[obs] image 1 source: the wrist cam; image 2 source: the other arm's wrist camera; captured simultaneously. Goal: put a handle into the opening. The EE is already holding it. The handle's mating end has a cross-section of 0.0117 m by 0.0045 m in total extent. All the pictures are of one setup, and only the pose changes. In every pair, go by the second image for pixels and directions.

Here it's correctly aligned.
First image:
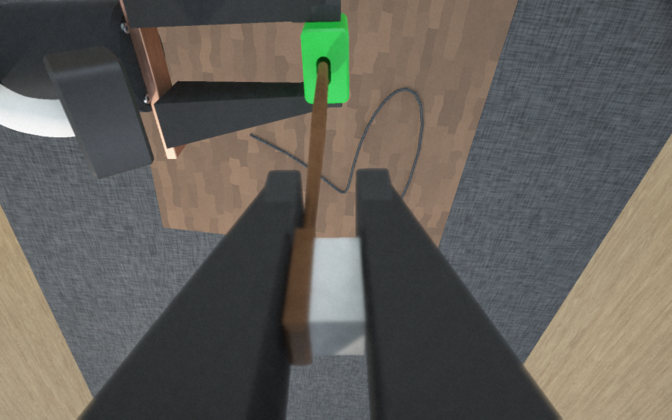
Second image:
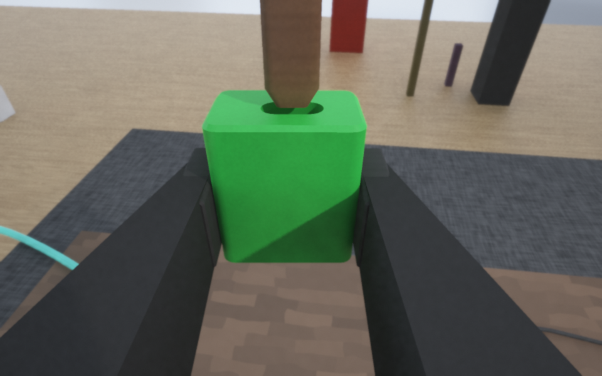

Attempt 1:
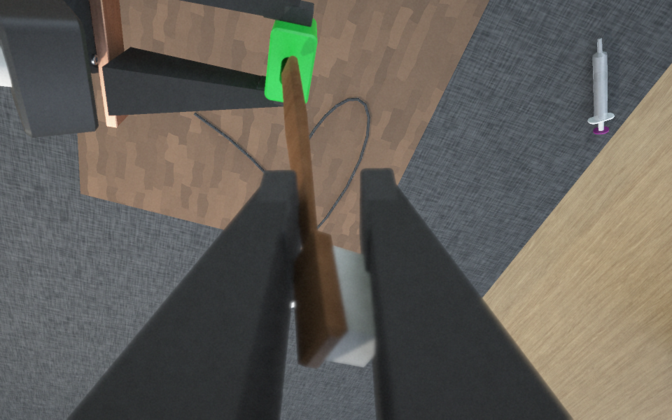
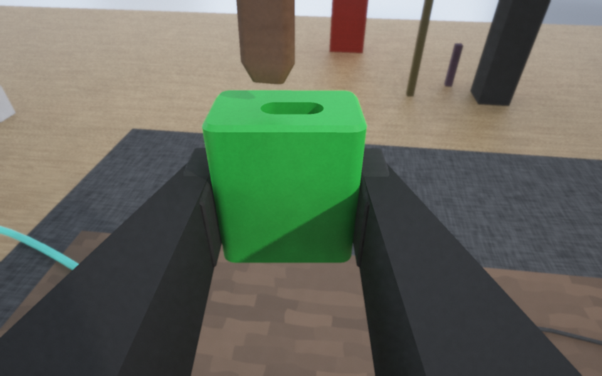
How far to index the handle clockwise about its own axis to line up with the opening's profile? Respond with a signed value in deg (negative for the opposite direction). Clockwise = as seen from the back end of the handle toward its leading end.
-16.3
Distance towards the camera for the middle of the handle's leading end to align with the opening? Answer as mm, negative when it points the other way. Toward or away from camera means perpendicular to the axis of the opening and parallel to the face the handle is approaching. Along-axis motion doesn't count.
0.8
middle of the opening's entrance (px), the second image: (292, 107)
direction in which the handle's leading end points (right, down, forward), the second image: [-0.01, 0.86, 0.51]

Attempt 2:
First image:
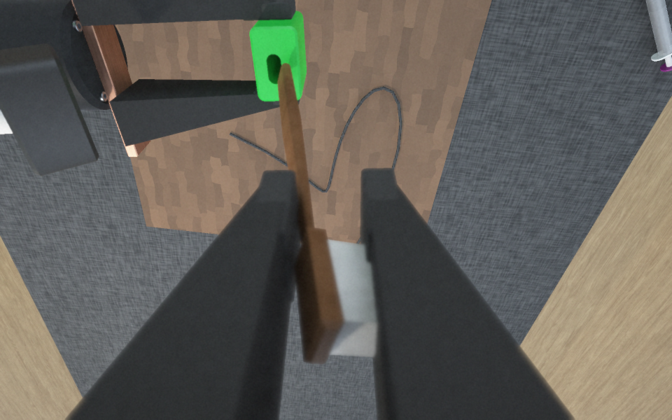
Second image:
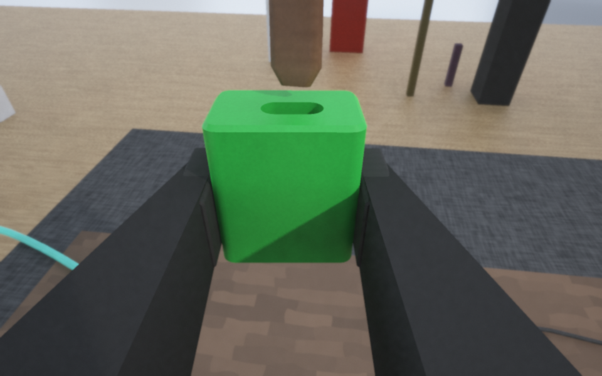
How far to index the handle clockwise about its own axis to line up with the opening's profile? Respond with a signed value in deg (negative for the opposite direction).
-18.7
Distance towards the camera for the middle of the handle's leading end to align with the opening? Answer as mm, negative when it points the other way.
4.6
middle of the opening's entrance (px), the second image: (292, 107)
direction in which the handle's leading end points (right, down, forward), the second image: [-0.01, 0.89, 0.45]

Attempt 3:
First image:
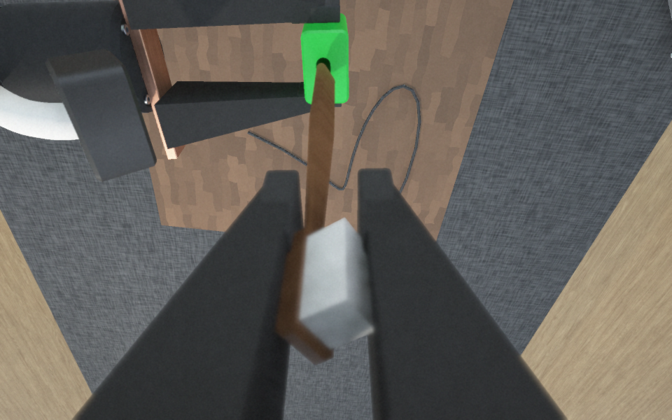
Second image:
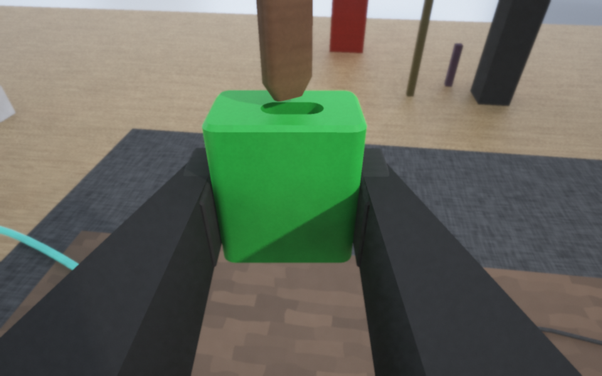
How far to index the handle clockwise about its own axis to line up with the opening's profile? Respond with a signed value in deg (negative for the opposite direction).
31.8
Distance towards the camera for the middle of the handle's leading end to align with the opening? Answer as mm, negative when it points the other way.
1.3
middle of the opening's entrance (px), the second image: (292, 107)
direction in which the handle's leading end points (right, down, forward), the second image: [0.01, 0.81, 0.59]

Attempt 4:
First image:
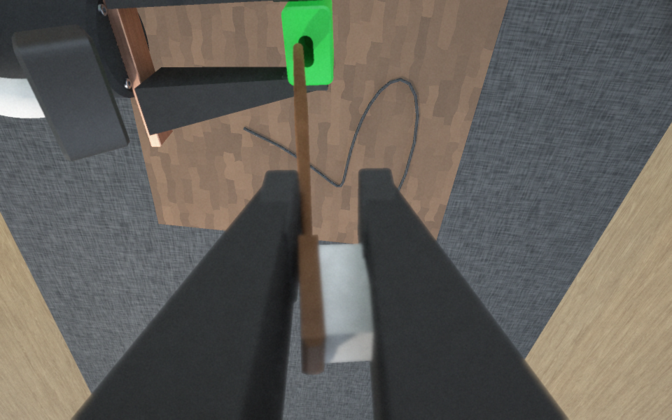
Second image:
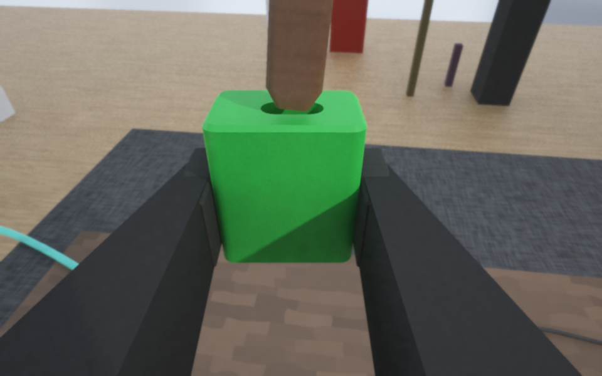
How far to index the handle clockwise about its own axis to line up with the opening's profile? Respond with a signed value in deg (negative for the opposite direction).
-4.7
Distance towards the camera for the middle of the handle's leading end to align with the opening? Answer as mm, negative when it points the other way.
-3.7
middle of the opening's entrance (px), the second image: (292, 107)
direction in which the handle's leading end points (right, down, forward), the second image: [-0.09, 0.86, 0.50]
